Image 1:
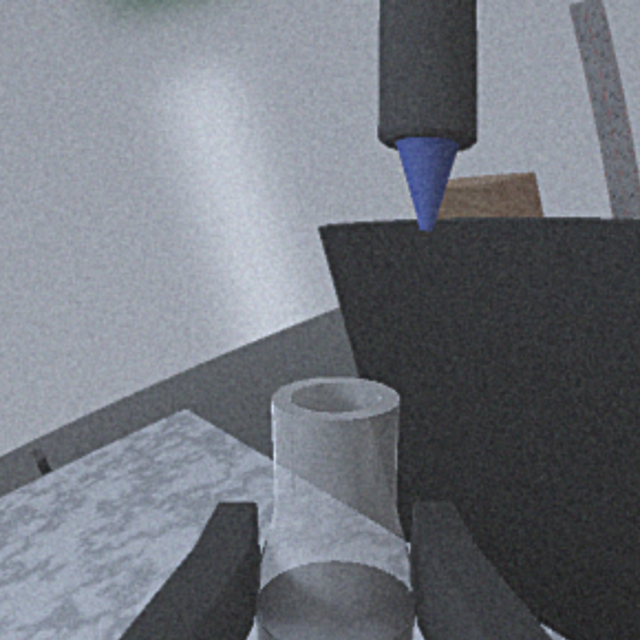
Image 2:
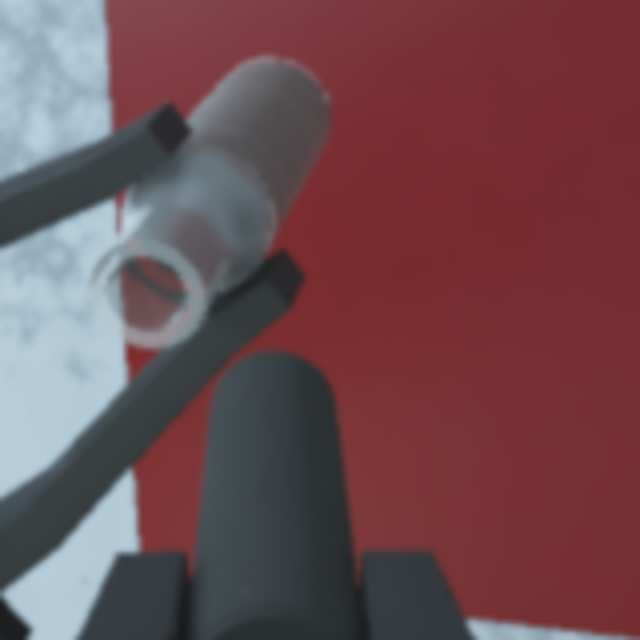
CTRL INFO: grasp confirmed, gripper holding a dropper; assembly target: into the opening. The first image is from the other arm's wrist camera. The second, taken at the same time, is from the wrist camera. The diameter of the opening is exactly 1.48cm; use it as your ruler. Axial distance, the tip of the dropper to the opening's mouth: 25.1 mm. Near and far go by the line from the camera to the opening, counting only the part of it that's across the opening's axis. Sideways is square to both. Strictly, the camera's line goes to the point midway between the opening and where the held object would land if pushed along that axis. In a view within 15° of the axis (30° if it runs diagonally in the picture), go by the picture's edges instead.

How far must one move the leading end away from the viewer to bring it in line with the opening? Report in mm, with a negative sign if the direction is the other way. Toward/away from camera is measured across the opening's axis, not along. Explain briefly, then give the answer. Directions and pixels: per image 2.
Image 2: leading end at (273, 369), opening at (146, 294)
Image 1: leading end at (426, 230), opening at (335, 396)
Let g be the gap along the axis, d the offset away from image 2's camera, and s the offset to the right in image 2
s ≈ 24.4 mm
In image 2 it looks -1.4 mm out along the axis: 0.48 g + 0.87 d - 0.09 s = -1.4
In image 1 it looks 31.0 mm out along the axis: 0.94 g - 0.3 d + 0.14 s = 31.0
Solving: g = 25.2 mm, d = -13.0 mm
So: 13.0

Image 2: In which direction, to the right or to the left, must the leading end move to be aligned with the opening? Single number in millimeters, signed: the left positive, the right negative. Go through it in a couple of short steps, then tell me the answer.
Leading end at (273, 369), opening at (146, 294)
Gap along the axis ≈ 25.1 mm
Pushed straight in, it lands at (300, 305)
Its miss has a component of 139.9 px to the right
Scale that way ≈ 5.73 px/mm
Offset = 139.9 / 5.73 = 24.4 mm
So: 24.4

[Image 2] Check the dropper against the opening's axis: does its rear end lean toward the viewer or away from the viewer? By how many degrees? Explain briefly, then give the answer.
Leading end at (273, 369)
50 mm back along its center line: (274, 507)
If it were straight, that would be at (197, 546)
The difference has a component of 65.6 px toward the viewer
At about 6.58 px/mm, that's 65.6 / 6.58 = 10.0 mm
Its rear end leans asin(10.0 / 50) = 12° that way, so its leading end points away from the viewer
So: 12 degrees toward

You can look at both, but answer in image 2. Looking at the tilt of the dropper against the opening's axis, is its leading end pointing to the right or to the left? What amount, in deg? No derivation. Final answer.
6 degrees left
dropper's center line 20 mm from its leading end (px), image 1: (427, 126)
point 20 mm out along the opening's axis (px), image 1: (335, 276)
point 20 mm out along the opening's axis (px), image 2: (113, 342)
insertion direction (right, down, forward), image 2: [0.20, -0.61, 0.77]
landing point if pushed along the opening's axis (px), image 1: (421, 359)
